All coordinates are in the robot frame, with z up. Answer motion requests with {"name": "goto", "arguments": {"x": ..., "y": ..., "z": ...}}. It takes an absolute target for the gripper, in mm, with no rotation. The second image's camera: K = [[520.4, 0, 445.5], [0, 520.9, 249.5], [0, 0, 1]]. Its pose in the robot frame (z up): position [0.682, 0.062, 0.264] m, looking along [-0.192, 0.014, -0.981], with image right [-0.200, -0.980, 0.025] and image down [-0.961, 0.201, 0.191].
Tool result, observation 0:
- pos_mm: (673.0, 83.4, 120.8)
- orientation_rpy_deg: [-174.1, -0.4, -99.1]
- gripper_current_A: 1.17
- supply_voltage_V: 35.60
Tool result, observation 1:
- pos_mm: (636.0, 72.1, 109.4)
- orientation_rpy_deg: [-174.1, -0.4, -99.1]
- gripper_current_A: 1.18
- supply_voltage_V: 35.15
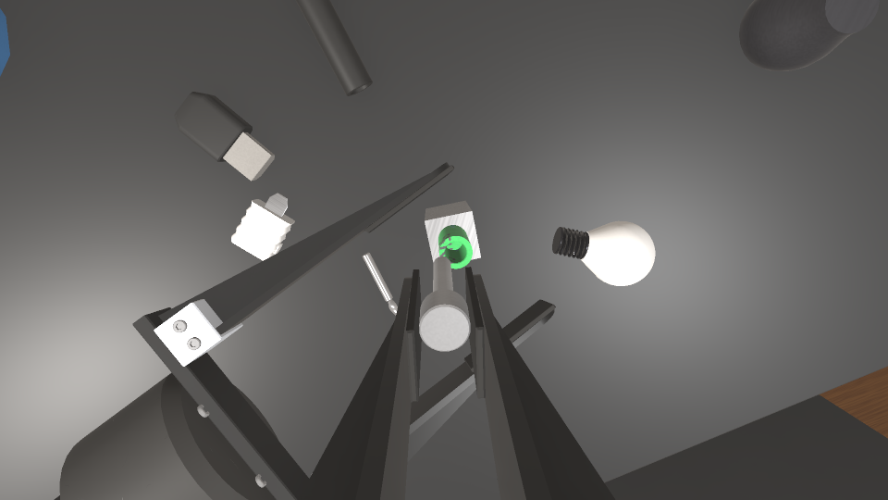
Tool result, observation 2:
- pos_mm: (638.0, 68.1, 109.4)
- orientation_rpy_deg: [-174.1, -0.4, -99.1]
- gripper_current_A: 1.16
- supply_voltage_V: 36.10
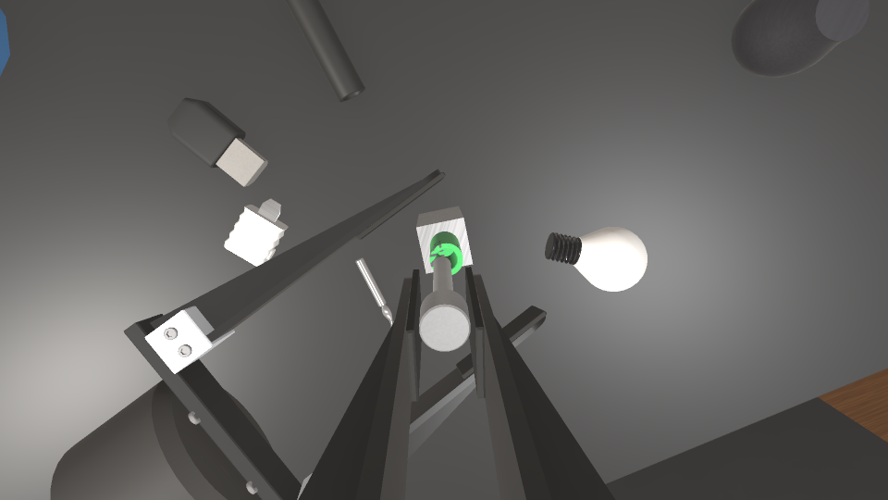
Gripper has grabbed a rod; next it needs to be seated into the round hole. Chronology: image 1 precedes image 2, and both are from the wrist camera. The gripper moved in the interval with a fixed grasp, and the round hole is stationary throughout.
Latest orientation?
[-174.1, -0.4, -99.1]
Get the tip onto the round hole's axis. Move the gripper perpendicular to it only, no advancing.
{"name": "goto", "arguments": {"x": 639.1, "y": 66.1, "z": 109.4}}
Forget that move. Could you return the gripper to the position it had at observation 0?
{"name": "goto", "arguments": {"x": 673.0, "y": 83.4, "z": 120.8}}
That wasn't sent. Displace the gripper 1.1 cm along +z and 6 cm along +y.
{"name": "goto", "arguments": {"x": 638.0, "y": 128.1, "z": 120.4}}
